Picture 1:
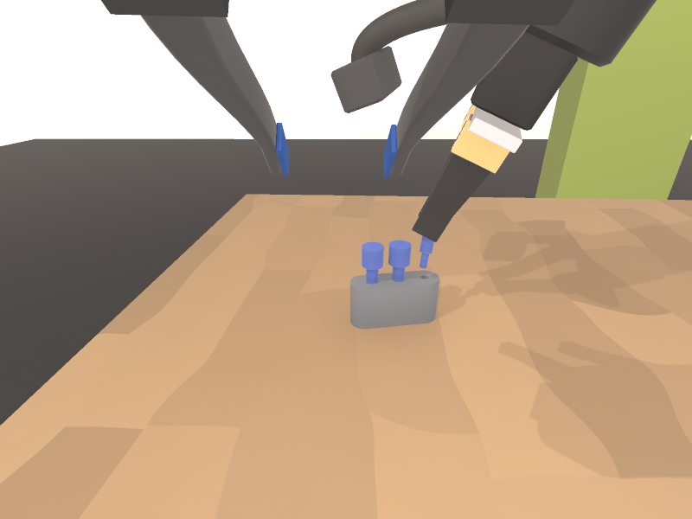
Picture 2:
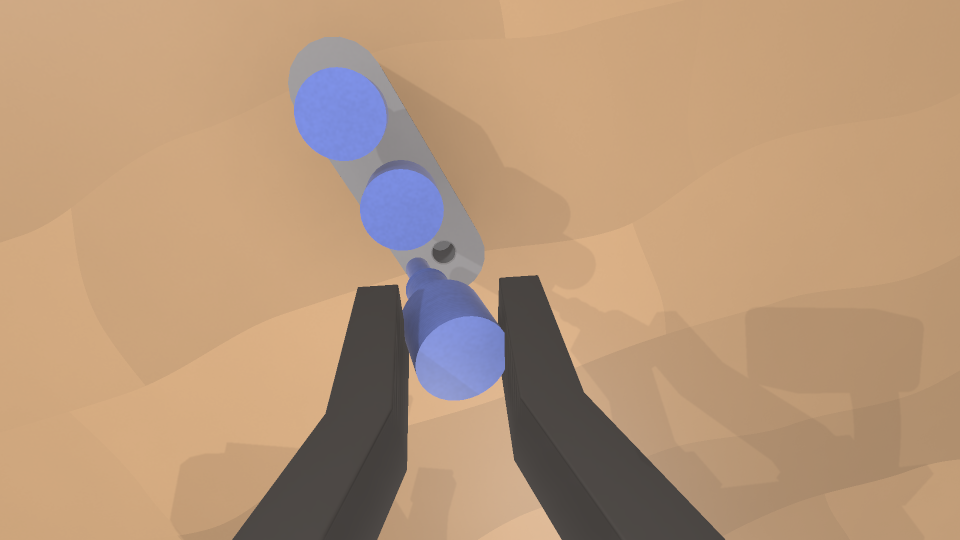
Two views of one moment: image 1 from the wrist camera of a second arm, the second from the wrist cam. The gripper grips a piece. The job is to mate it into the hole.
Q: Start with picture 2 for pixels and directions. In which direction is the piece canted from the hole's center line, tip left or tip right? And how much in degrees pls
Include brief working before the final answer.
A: Tip at (417, 267)
30 mm back along its center line: (450, 333)
If it were straight, that would be at (422, 325)
The difference has a component of 25.8 px right
At about 6.02 px/mm, that's 25.8 / 6.02 = 4.3 mm
Its rear end leans asin(4.3 / 30) = 8° that way, so its tip points left
Answer: 8 degrees left

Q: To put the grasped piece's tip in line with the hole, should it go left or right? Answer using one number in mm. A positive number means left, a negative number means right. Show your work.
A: Tip at (417, 267), hole at (443, 252)
Gap along the axis ≈ 11.4 mm
Pushed straight in, it lands at (415, 252)
Its miss has a component of 27.8 px left
Scale that way ≈ 4.1 px/mm
Offset = 27.8 / 4.1 = 6.8 mm
Answer: -6.8

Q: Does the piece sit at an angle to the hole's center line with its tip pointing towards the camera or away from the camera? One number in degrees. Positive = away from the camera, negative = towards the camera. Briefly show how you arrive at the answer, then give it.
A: If it were straight, the piece would be seen about 19° from end-on
It's seen about 24° from end-on
Its rear end leans 24 - 19 = 5° away from the camera, so its tip points towards the camera
Answer: -5

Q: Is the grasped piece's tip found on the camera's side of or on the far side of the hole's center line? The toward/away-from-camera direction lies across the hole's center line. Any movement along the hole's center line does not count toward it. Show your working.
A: Picture 2: tip at (417, 267), hole at (443, 252)
Picture 1: tip at (422, 267), hole at (424, 276)
Let g be the gap along the axis, d the offset away from picture 2's camera, and s the offset to the right in picture 2
s ≈ -6.8 mm
In picture 2 it looks 1.7 mm out along the axis: 0.3 g + 0.95 d + 0.09 s = 1.7
In picture 1 it looks 6.7 mm out along the axis: 0.87 g - 0.01 d + 0.49 s = 6.7
Solving: g = 11.5 mm, d = -1.2 mm
Answer: camera's side

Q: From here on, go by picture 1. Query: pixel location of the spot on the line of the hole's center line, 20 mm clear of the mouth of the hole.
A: (426, 251)

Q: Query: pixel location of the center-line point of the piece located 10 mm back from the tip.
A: (425, 253)

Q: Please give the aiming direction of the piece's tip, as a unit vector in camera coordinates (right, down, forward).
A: [-0.10, 0.93, 0.34]

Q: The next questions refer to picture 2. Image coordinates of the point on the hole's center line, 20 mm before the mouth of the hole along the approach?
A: (451, 280)

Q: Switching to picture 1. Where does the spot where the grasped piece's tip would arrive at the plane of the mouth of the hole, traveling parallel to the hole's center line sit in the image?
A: (421, 281)
